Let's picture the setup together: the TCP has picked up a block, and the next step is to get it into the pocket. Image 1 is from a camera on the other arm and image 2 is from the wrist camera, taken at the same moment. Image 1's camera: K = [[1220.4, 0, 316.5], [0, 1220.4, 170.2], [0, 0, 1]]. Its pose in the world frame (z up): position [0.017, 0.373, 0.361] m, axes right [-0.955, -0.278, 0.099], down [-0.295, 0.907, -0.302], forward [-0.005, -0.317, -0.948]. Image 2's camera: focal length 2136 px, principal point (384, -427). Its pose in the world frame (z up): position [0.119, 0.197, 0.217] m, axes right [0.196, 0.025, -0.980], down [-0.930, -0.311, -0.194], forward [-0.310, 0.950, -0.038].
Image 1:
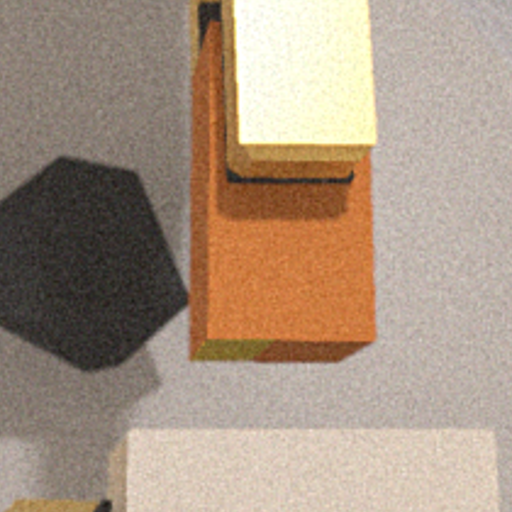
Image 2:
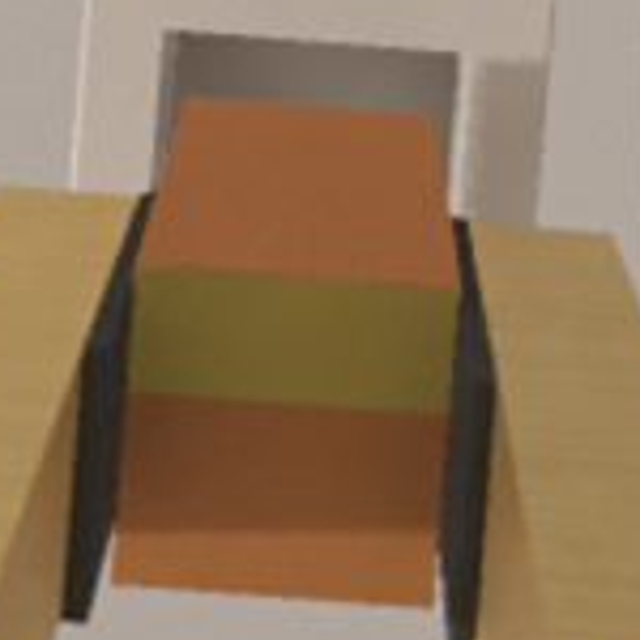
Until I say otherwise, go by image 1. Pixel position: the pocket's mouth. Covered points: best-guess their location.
(282, 441)
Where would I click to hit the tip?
(277, 352)
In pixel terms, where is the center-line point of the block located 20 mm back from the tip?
(276, 200)
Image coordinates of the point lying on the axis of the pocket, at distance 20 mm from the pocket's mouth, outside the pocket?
(281, 283)
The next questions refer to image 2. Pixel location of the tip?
(301, 229)
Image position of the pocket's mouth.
(304, 195)
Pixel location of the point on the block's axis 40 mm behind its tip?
(285, 434)
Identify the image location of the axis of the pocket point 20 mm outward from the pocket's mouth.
(298, 274)
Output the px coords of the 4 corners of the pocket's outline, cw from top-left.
(162, 28), (472, 53), (446, 360), (137, 336)
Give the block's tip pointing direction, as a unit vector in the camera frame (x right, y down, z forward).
[-0.01, -0.02, 1.00]
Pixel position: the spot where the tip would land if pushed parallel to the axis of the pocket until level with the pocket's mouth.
(304, 188)
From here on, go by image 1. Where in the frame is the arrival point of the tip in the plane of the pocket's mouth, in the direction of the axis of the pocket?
(278, 441)
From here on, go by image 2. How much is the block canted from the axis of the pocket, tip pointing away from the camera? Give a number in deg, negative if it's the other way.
0
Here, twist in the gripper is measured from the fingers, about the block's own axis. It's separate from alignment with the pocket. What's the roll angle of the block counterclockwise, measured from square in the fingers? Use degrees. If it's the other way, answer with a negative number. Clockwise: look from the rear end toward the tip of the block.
0
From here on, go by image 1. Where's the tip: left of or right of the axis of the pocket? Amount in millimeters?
Left, 0.6 mm
